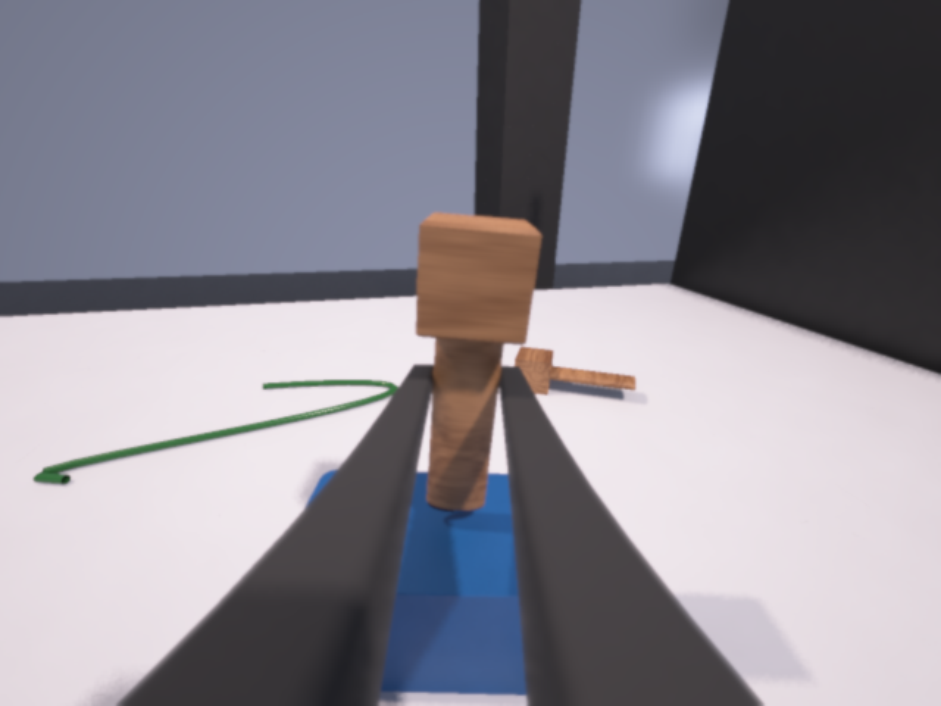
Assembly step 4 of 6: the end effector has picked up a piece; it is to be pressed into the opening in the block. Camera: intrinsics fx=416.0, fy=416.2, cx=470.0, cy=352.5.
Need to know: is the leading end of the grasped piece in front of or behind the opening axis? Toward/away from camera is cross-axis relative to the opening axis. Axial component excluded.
In front
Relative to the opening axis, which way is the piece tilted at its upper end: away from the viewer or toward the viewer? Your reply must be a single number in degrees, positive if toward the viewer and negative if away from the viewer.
0
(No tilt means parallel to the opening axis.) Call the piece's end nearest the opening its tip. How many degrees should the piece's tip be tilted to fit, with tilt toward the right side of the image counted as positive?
4°
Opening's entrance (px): (456, 503)
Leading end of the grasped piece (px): (455, 501)
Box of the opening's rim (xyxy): [428, 494, 483, 512]
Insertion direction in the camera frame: [-0.02, 0.92, 0.38]
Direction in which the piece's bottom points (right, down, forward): [-0.08, 0.92, 0.38]
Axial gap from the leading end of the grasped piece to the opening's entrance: 8.5 mm
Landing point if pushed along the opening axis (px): (455, 519)
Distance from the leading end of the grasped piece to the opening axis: 8.4 mm
